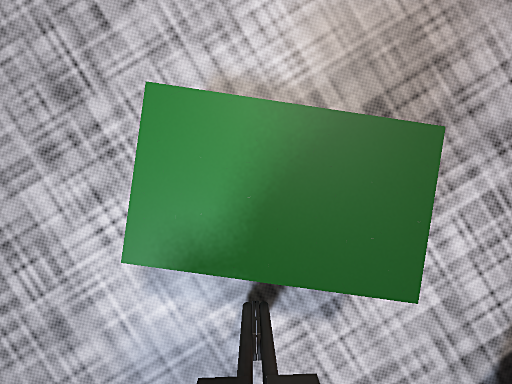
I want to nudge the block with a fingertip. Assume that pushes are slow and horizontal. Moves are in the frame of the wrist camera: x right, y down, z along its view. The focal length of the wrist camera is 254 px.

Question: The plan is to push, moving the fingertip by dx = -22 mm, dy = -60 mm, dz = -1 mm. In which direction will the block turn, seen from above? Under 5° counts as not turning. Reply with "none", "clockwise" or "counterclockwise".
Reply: clockwise

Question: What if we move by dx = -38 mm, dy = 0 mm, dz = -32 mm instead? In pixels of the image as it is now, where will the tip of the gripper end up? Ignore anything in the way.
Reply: (159, 349)
